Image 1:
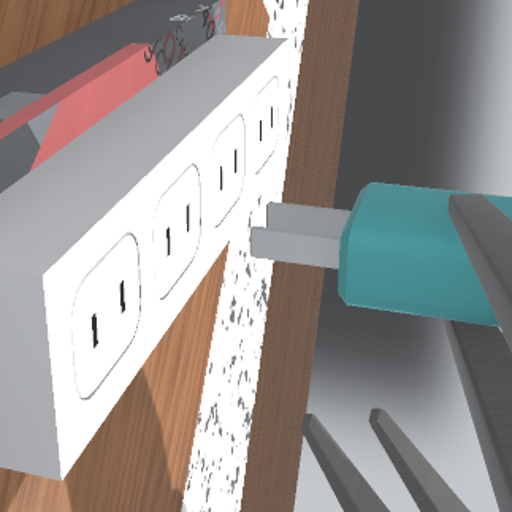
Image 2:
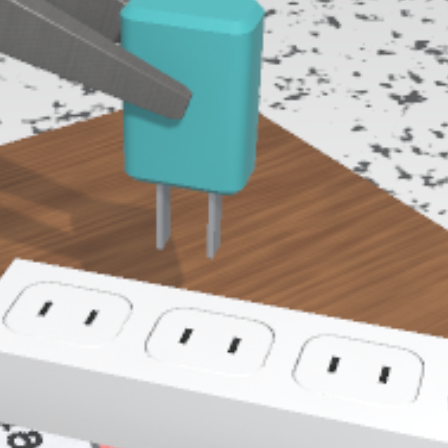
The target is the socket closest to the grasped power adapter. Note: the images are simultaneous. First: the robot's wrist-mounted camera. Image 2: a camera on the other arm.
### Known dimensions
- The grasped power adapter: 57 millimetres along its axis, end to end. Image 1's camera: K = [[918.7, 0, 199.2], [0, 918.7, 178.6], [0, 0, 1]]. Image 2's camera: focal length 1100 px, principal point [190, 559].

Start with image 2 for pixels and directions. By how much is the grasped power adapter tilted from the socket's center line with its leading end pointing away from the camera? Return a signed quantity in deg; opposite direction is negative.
0
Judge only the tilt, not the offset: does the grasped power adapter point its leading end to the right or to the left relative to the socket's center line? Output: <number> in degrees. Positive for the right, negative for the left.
0
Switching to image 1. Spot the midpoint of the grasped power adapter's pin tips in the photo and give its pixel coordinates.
[258, 228]
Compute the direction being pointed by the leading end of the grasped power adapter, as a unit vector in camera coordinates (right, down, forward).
[-0.95, -0.11, 0.30]
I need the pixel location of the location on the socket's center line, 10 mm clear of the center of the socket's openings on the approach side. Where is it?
[221, 235]
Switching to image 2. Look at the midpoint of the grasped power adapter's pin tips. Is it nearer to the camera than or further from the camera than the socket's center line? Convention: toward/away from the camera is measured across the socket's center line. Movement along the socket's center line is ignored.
Further
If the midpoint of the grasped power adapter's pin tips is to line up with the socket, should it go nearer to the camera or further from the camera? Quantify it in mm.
8.7 mm nearer
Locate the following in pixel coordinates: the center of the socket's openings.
[209, 340]
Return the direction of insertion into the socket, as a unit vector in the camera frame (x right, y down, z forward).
[-0.02, 0.68, 0.73]
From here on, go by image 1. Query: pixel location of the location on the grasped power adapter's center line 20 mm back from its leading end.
[355, 240]
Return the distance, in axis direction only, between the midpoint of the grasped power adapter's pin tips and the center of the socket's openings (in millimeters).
20.8
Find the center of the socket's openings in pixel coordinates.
[178, 229]
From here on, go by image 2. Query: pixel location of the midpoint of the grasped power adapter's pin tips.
[188, 247]
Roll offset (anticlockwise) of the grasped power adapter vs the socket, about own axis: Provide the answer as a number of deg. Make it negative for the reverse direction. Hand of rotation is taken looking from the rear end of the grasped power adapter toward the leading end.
0
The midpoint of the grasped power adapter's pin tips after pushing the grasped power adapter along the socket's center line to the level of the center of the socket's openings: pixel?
[186, 319]
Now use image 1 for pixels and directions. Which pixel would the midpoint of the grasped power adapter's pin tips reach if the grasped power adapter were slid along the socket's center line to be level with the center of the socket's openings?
[164, 216]
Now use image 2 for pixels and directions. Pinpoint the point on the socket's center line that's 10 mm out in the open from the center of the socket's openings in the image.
[211, 306]
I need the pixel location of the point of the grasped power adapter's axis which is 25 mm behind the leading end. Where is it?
[190, 149]
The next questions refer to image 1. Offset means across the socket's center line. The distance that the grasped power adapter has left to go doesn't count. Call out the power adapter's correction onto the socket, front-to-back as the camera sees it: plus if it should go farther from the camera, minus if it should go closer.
+10.3 mm
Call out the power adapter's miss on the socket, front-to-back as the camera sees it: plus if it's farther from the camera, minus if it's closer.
-10.3 mm
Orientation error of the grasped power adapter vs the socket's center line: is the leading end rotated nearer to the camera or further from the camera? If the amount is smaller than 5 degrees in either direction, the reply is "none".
none
